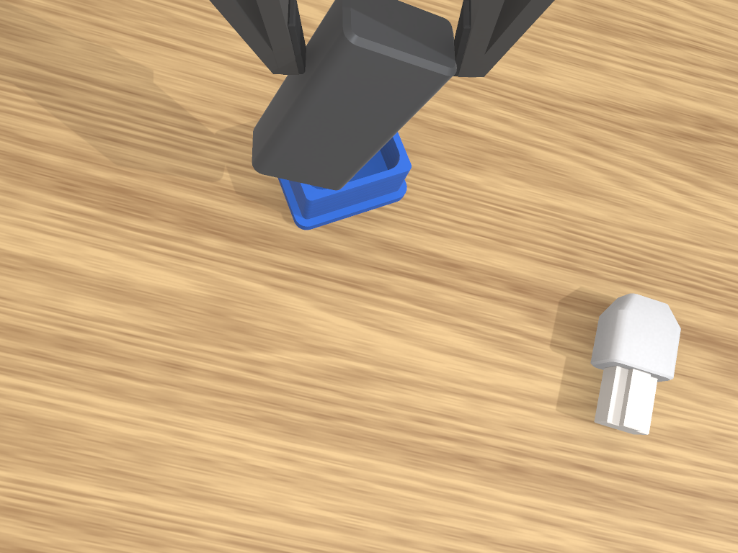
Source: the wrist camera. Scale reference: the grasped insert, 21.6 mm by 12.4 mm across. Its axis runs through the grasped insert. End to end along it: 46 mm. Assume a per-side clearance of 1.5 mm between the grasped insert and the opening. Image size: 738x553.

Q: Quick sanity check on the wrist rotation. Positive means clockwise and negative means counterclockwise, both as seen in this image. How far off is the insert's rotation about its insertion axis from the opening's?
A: 22°
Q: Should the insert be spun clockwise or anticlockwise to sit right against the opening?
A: anticlockwise
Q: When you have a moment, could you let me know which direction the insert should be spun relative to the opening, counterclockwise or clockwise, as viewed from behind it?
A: Counterclockwise
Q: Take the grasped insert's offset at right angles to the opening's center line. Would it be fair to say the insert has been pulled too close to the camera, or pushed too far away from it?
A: pulled
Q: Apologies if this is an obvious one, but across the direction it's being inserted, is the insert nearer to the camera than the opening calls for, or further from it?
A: nearer
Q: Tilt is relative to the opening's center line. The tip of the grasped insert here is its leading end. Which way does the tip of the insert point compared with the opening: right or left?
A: Left
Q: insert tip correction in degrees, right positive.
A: 17
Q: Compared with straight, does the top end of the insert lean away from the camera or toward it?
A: away
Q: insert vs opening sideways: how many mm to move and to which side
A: 11 mm, right
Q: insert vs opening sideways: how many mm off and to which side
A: 11 mm, left
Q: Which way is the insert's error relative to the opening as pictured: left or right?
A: Left
